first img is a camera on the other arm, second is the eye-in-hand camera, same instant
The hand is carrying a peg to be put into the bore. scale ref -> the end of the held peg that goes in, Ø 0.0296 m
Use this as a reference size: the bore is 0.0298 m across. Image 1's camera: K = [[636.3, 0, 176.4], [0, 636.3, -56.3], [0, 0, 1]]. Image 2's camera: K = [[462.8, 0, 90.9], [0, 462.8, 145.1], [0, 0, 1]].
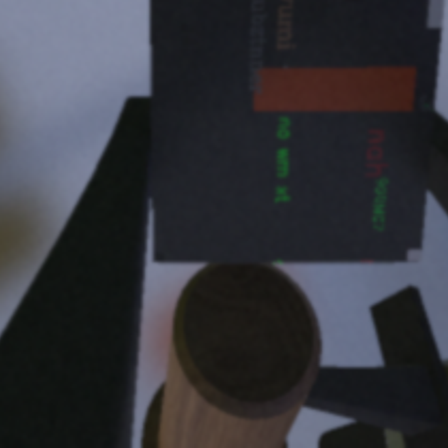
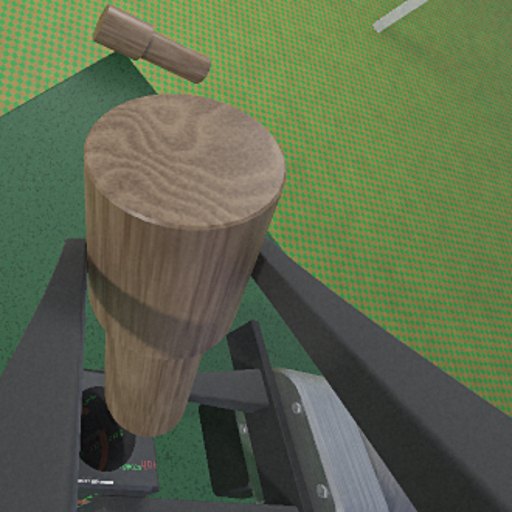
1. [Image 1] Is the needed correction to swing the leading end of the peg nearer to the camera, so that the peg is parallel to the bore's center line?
no
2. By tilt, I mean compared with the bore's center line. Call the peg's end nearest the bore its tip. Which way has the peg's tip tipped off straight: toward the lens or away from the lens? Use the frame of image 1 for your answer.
Toward the lens, by 24.0°.
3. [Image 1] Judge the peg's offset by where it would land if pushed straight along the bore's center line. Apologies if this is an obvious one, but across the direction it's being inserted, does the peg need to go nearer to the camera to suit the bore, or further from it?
further
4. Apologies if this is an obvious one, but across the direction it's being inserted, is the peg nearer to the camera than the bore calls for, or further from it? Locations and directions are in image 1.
nearer
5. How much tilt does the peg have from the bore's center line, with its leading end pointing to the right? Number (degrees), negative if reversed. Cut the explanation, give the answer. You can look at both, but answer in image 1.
6.8
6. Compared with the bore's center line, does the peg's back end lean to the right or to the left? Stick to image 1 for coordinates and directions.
left
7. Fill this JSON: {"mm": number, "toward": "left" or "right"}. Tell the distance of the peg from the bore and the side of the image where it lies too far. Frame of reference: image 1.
{"mm": 3.5, "toward": "left"}
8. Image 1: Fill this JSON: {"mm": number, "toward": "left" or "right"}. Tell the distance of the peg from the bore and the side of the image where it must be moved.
{"mm": 3.5, "toward": "right"}
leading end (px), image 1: [248, 325]
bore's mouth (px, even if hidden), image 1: [270, 180]
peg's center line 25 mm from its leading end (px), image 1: [234, 375]
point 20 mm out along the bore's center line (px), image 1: [267, 271]
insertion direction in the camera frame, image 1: [0.00, -0.98, -0.22]
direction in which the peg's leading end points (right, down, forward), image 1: [0.06, -0.80, -0.60]
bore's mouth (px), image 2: [102, 426]
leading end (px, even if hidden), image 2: [145, 393]
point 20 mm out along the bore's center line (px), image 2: [125, 412]
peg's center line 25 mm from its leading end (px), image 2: [149, 362]
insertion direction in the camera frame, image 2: [-0.41, 0.66, 0.64]
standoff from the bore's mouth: 0.0296 m
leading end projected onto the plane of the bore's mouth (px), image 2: [110, 416]
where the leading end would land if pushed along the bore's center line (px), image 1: [251, 191]
